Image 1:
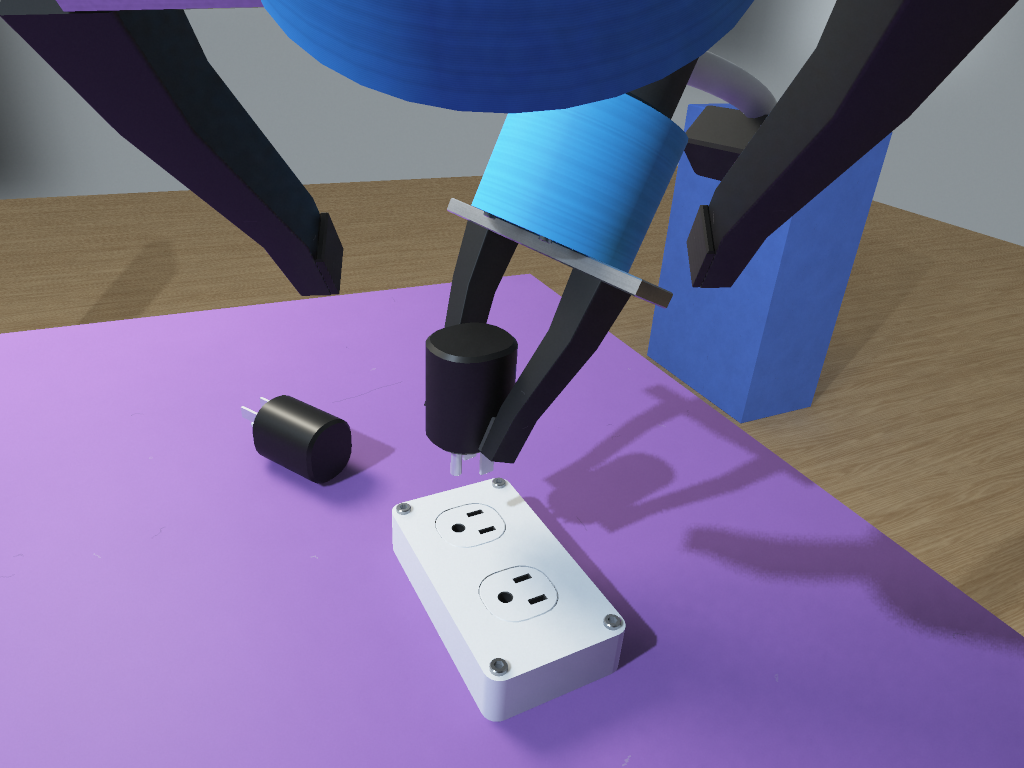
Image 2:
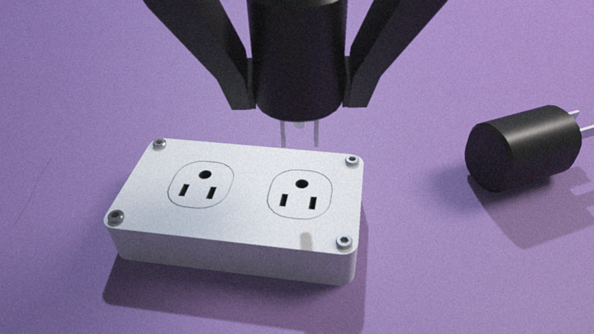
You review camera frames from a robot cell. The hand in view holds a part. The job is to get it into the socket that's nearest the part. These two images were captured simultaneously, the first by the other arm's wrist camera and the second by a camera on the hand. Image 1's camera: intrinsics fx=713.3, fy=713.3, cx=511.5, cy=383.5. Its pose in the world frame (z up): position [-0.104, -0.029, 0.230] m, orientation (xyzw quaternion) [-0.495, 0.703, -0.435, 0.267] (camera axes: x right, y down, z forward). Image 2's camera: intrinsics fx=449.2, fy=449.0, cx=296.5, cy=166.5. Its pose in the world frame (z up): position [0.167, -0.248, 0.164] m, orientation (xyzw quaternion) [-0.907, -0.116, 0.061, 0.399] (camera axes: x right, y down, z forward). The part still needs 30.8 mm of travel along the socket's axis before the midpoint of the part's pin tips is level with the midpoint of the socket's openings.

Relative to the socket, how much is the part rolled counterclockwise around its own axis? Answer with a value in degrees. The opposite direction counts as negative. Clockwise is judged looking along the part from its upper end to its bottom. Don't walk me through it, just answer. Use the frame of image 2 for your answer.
9

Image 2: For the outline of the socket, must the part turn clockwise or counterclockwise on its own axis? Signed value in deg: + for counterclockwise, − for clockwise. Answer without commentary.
-9

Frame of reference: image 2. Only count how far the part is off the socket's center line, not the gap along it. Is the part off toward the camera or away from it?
away

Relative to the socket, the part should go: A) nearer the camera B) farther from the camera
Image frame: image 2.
A

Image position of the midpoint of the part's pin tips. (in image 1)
[467, 469]

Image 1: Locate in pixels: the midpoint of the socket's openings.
[470, 524]

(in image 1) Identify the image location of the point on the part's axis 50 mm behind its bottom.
[471, 364]

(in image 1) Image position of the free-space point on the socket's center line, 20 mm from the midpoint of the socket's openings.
[471, 488]

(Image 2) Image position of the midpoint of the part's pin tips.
[299, 134]

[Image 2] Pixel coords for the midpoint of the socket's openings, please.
[299, 193]

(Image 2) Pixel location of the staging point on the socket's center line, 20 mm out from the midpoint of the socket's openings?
[299, 159]

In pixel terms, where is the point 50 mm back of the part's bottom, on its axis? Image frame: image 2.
[297, 13]

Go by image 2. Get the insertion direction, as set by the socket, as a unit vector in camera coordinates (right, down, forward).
[0.02, 0.74, 0.67]

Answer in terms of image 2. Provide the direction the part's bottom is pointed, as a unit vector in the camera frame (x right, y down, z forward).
[0.02, 0.74, 0.67]

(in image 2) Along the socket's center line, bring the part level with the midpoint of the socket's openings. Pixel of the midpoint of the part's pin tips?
[300, 189]

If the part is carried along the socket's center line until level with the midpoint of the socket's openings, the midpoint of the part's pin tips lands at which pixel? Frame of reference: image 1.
[465, 525]
